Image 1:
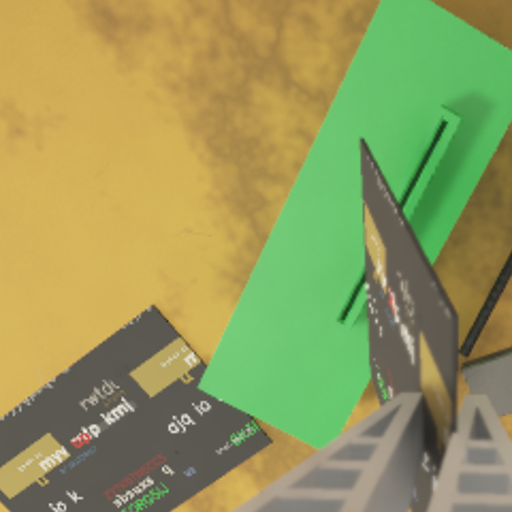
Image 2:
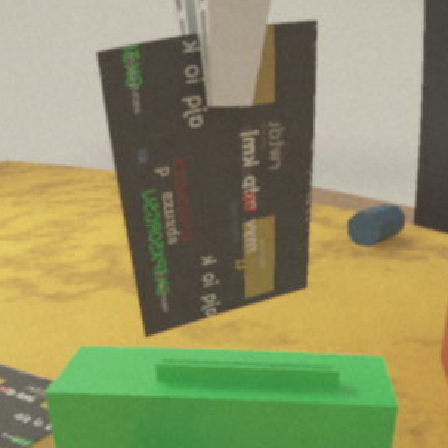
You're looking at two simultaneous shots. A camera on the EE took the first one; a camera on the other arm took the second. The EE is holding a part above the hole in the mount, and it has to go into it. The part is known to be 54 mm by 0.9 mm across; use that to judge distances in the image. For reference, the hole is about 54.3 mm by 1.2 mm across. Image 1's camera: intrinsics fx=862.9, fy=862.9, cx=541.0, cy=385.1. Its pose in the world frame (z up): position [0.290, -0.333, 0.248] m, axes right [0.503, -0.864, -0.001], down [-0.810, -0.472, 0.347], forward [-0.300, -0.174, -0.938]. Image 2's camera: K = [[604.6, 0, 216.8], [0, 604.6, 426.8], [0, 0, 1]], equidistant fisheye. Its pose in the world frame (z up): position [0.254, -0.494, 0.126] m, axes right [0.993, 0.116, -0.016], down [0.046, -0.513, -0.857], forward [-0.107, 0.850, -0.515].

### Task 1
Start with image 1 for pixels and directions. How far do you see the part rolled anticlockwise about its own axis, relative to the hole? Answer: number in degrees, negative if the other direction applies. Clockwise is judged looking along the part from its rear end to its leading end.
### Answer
+28
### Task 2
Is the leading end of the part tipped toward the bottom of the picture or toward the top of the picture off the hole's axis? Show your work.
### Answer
Leading end at (366,262)
50 mm back along its center line: (407,370)
If it were straight, that would be at (308,327)
The difference has a component of 49.6 px toward the bottom of the picture
At about 5.7 px/mm, that's 49.6 / 5.7 = 8.7 mm
Its rear end leans asin(8.7 / 50) = 10° that way, so its leading end points toward the top of the picture
So: up
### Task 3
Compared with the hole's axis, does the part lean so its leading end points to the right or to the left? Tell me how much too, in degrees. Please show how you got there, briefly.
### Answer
Leading end at (366,262)
50 mm back along its center line: (407,370)
If it were straight, that would be at (308,327)
The difference has a component of 90.8 px to the right
At about 5.97 px/mm, that's 90.8 / 5.97 = 15.2 mm
Its rear end leans asin(15.2 / 50) = 18° that way, so its leading end points to the left
So: 18 degrees left
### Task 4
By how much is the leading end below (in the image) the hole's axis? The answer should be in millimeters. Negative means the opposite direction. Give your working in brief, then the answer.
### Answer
Leading end at (366,262), hole at (391,225)
Gap along the axis ≈ 17.7 mm
Pushed straight in, it lands at (381,246)
Its miss has a component of 21.5 px toward the bottom of the picture
Scale that way ≈ 4.23 px/mm
Offset = 21.5 / 4.23 = 5.1 mm
So: +5.1
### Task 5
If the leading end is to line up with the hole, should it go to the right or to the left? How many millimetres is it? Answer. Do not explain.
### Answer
2.8 mm right
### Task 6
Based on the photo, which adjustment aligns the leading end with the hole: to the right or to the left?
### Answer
right
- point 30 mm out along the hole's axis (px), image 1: (367,250)
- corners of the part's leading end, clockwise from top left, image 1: (359,144), (364,144), (373,365), (369,365)
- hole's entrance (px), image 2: (247,363)
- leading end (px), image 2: (228,311)
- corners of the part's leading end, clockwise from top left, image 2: (149,335), (301,288), (303,290), (150,336)
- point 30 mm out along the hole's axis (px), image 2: (247,273)
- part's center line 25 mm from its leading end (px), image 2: (225,243)
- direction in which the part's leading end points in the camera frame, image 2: [0.05, 0.62, 0.78]
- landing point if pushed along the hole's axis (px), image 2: (229,363)
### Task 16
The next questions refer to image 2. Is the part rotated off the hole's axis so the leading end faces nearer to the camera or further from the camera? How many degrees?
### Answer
20 degrees further
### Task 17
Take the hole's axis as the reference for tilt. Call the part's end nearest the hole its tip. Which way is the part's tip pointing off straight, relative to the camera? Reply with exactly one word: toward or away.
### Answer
away
